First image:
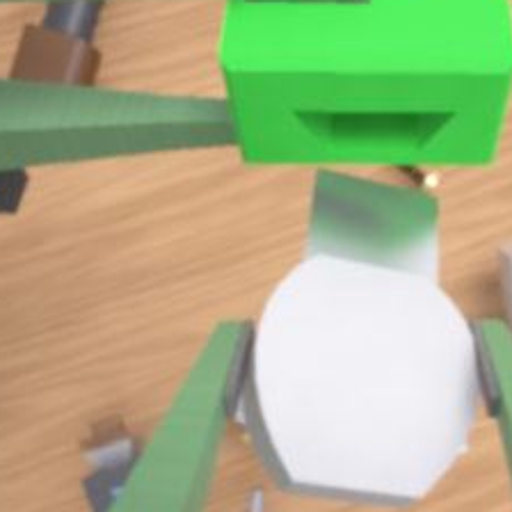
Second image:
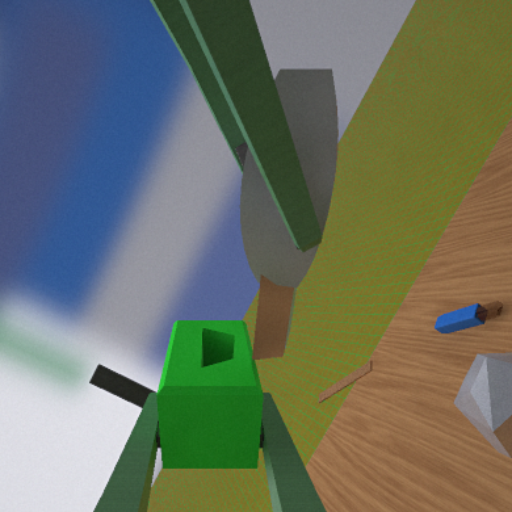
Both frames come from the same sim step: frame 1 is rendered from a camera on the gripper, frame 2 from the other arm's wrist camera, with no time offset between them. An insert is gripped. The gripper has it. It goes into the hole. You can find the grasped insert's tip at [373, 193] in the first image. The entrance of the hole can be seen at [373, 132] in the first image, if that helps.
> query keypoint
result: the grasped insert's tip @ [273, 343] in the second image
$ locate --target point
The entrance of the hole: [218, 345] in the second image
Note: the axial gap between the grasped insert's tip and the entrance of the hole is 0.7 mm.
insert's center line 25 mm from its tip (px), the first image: [365, 297]
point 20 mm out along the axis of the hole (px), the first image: [374, 216]
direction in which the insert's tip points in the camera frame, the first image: [0.06, -0.88, 0.48]
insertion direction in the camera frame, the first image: [0.00, -0.86, 0.50]
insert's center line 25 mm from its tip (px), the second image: [284, 258]
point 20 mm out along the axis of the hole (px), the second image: [219, 278]
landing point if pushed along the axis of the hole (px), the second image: [273, 345]
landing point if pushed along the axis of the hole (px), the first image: [373, 190]

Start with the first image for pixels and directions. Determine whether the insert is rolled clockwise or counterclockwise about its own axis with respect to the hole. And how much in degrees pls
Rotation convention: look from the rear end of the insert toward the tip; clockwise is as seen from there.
16 degrees clockwise

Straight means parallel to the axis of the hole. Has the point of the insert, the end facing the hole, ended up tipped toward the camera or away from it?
Toward the camera

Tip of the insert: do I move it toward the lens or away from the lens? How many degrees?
Away from the lens, 2°

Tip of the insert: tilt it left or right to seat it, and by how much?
Left by 4°

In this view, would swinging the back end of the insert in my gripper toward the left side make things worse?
Yes

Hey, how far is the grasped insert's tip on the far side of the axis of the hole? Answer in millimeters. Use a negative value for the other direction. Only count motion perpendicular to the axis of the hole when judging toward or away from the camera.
16.4

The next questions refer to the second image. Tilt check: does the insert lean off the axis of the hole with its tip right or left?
left
